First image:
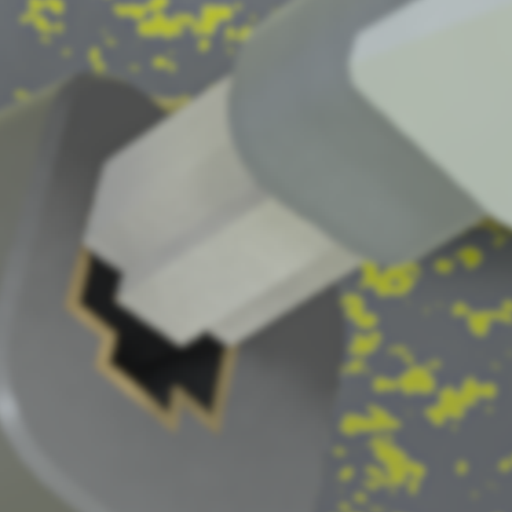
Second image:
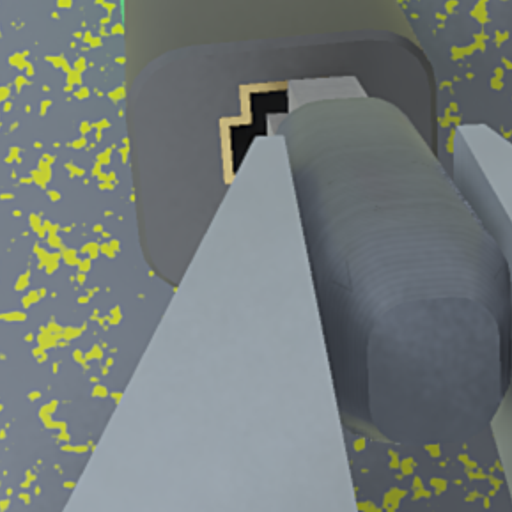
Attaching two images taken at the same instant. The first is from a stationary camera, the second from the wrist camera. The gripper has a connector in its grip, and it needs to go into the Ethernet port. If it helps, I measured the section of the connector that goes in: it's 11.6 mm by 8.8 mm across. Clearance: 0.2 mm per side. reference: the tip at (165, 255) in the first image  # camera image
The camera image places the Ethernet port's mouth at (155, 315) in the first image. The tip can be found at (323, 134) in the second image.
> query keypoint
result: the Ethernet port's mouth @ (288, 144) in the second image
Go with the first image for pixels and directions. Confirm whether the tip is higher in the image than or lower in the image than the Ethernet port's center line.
Higher
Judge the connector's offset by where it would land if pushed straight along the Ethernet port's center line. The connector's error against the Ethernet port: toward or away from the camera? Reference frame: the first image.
Away
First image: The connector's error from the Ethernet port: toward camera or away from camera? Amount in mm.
Away from camera, 2 mm.
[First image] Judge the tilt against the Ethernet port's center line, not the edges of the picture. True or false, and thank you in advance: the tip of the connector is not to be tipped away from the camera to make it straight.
True
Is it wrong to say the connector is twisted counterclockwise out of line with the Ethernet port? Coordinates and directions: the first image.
Yes
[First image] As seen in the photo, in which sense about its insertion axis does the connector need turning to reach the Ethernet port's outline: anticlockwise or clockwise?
anticlockwise
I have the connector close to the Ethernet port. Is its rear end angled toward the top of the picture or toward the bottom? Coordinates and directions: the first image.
Top
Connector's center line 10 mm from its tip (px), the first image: (272, 184)
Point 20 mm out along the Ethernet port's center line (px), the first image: (415, 204)
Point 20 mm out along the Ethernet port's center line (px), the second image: (313, 242)
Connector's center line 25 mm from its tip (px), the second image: (361, 216)
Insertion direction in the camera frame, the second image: [-0.14, -0.37, 0.92]
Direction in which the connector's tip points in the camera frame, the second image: [-0.14, -0.21, 0.97]
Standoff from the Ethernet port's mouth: 1 mm
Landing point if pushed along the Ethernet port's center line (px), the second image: (321, 130)
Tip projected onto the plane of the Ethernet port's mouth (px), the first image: (152, 261)
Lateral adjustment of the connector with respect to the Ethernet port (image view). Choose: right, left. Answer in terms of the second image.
Left
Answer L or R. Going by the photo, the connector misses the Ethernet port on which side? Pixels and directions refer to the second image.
R
